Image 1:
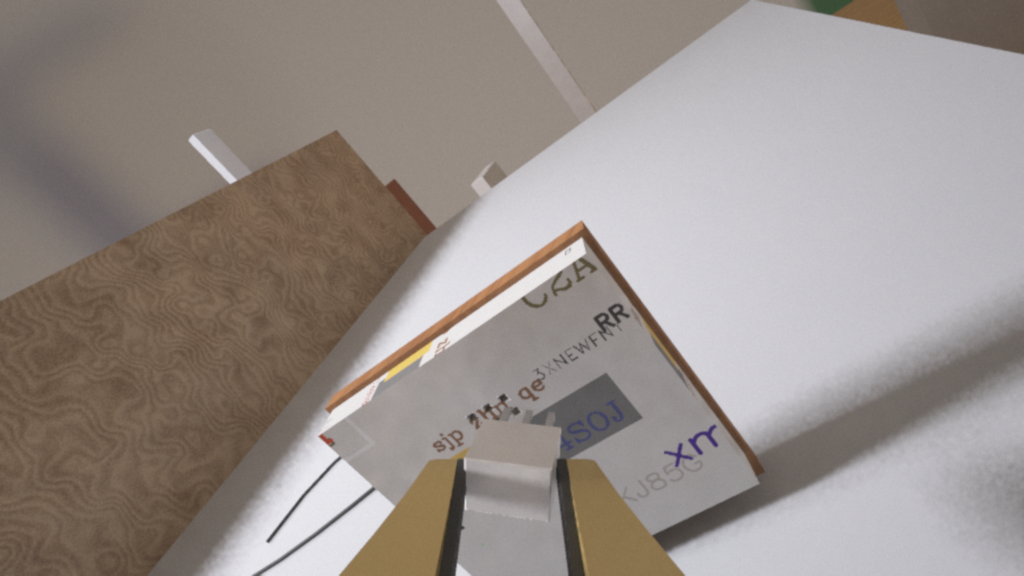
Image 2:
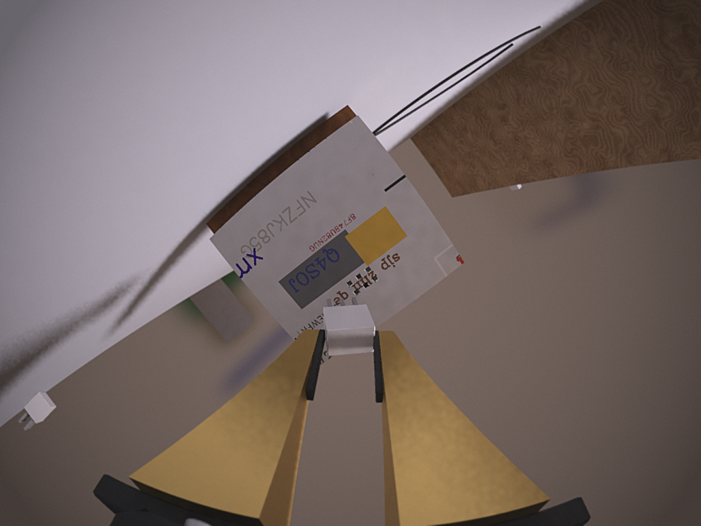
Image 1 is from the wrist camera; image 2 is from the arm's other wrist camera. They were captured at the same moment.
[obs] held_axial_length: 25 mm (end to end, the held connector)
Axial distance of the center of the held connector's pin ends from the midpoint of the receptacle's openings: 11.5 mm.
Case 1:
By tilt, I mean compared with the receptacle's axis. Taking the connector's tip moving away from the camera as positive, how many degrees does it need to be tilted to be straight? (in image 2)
9°

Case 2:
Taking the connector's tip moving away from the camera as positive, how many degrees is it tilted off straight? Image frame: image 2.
-9°

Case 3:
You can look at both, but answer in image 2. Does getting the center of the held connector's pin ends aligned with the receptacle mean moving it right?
Yes

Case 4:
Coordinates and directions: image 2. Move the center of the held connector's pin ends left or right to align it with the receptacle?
Right

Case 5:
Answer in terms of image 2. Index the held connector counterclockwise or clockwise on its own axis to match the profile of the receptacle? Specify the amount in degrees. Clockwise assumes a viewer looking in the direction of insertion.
Counterclockwise, 38°

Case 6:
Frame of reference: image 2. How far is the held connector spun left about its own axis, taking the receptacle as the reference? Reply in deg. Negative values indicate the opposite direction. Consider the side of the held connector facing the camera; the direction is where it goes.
-38

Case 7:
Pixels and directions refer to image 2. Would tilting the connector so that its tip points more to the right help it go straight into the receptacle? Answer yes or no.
yes

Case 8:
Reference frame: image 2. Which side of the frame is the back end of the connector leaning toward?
Right

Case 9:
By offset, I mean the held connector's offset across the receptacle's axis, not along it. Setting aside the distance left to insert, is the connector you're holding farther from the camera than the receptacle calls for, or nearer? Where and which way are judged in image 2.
Farther

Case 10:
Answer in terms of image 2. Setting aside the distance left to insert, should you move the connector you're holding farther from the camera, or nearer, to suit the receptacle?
Nearer
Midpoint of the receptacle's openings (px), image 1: [493, 415]
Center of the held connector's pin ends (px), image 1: [529, 423]
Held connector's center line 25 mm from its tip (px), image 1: [507, 489]
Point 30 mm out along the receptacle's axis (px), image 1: [482, 507]
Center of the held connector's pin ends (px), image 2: [341, 305]
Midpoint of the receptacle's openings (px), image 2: [362, 281]
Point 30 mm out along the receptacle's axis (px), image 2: [366, 305]
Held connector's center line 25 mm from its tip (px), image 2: [351, 341]
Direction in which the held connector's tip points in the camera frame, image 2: [-0.15, -0.38, 0.91]
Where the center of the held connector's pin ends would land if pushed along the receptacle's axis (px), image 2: [341, 295]
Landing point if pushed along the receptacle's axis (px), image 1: [530, 393]

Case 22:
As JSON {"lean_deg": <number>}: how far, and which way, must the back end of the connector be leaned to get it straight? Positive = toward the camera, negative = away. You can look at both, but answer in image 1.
{"lean_deg": -8}

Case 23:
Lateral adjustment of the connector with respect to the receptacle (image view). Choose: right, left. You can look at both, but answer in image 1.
Left

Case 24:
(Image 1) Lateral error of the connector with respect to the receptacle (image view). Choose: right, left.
Right
